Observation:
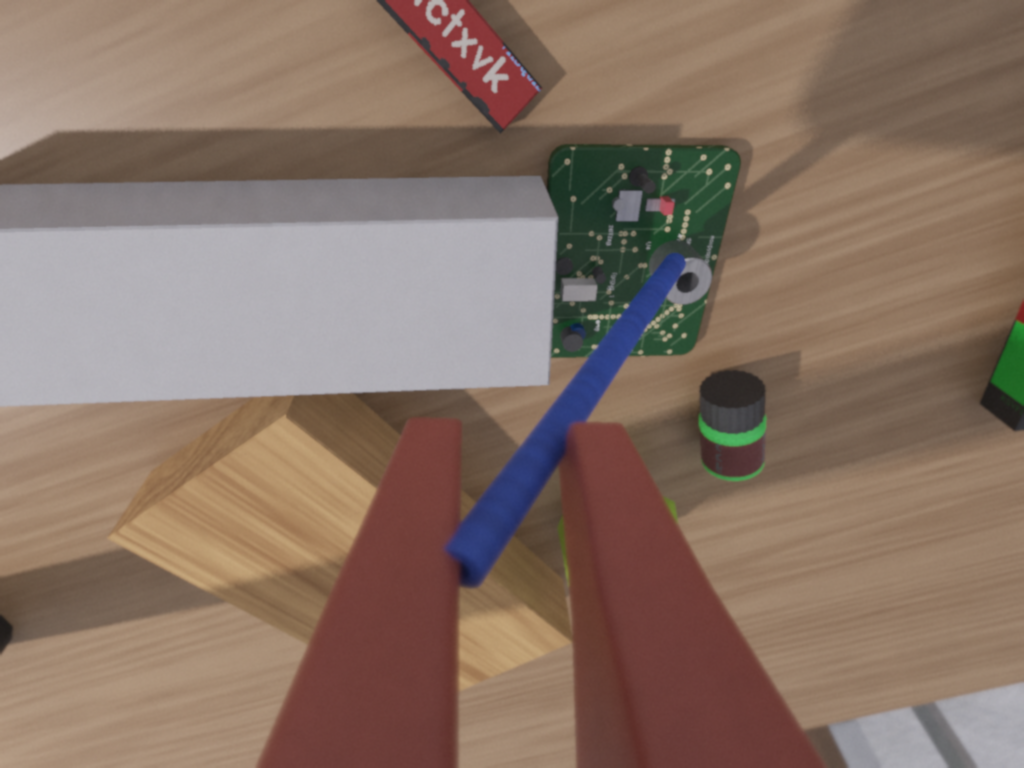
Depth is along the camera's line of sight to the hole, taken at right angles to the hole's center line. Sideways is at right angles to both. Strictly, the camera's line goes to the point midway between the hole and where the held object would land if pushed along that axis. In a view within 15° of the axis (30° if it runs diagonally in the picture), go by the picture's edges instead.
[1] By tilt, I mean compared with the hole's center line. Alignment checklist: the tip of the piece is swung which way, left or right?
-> right
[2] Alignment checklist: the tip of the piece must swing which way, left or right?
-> left
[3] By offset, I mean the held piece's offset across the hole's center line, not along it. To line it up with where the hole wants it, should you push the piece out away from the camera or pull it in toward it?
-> Push out
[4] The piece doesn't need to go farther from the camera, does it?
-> Yes, it does.
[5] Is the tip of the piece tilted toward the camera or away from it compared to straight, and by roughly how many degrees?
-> Away from the camera, 24°
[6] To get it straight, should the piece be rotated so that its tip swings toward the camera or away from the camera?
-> Toward the camera
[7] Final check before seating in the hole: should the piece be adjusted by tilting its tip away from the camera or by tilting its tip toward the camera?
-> It should be adjusted by tilting its tip 24° toward the camera.
